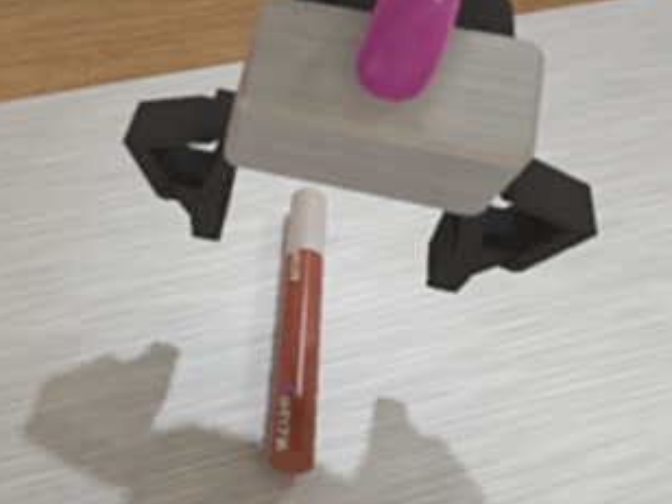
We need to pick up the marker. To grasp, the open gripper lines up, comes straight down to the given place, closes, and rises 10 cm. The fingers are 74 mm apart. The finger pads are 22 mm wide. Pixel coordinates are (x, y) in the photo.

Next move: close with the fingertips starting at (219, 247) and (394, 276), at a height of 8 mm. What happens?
It's held firmly, and lifts cleanly.
